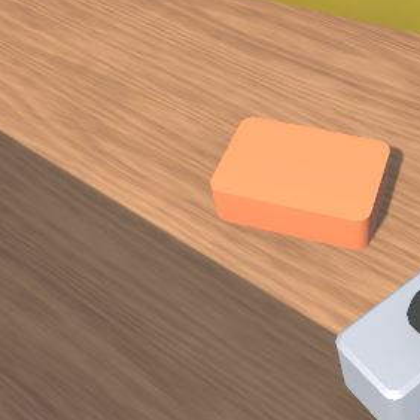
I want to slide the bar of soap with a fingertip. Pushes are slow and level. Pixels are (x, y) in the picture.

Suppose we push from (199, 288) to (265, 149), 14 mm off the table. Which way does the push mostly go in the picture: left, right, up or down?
up

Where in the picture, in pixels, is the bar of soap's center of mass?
(302, 180)

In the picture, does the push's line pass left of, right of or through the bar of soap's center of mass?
Left of it

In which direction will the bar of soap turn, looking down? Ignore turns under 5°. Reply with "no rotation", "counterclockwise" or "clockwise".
clockwise
